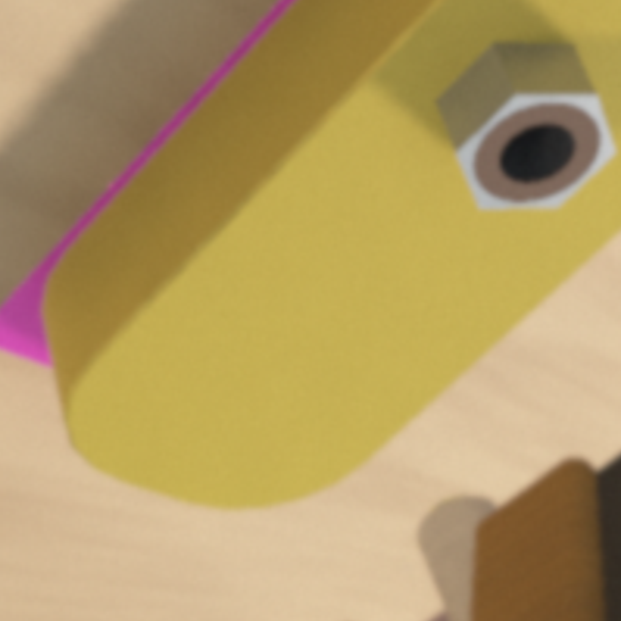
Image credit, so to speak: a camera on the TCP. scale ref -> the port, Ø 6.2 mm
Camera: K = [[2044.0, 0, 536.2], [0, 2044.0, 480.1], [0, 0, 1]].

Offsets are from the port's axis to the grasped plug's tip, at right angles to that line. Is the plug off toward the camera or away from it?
toward

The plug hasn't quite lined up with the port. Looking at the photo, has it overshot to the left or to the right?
It has overshot to the left.

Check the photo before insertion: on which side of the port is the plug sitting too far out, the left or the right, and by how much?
The left, 14.2 mm

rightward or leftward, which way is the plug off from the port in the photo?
leftward
